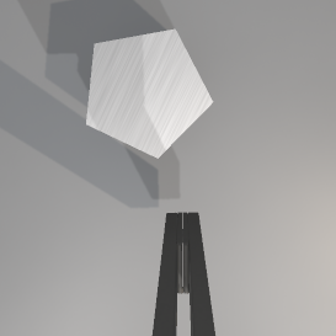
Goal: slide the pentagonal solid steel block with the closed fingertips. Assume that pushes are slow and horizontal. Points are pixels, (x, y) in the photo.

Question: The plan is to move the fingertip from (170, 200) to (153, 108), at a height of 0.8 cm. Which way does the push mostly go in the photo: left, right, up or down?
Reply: up

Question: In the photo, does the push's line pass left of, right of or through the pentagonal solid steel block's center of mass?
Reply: Through it

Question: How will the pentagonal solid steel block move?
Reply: It slides along with almost no turn.
